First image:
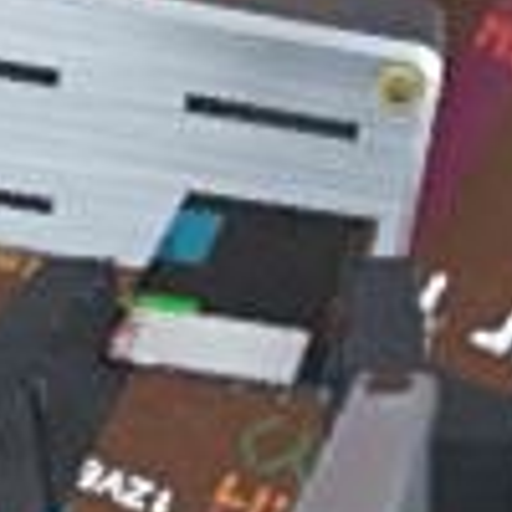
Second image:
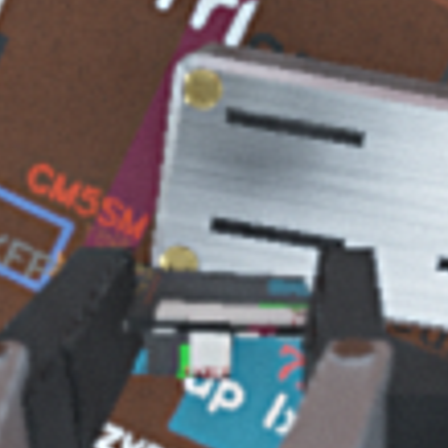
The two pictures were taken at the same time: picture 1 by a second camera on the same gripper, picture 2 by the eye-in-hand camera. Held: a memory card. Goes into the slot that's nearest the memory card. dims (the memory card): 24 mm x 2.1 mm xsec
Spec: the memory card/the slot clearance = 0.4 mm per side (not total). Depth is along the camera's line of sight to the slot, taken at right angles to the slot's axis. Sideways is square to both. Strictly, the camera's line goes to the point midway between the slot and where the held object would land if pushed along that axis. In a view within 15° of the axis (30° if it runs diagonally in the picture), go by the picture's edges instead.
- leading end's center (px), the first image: (284, 210)
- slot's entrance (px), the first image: (271, 117)
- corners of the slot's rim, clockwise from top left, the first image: (184, 91), (360, 123), (357, 142), (182, 111)
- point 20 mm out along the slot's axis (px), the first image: (250, 177)
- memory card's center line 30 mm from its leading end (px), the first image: (215, 365)
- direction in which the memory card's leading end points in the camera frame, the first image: [0.13, -0.57, 0.81]
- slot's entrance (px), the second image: (277, 235)
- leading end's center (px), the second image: (228, 278)
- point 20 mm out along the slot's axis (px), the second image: (266, 268)
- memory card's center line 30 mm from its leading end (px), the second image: (223, 324)
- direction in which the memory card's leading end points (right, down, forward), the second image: [-0.15, -0.17, 0.97]
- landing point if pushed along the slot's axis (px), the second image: (248, 231)
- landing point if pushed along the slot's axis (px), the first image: (309, 123)
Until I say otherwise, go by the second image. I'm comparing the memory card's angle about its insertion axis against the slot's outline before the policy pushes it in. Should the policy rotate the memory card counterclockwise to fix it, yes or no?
No.
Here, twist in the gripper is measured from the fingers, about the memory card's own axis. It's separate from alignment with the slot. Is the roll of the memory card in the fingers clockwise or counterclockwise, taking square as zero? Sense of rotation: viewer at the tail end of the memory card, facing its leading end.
clockwise
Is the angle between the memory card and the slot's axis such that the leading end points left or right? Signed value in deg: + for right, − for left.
-4
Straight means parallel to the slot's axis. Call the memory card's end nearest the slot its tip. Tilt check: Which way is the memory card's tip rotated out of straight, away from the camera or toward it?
The tip is rotated 8° away from the camera.
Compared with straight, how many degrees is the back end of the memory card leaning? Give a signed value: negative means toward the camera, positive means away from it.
-8°
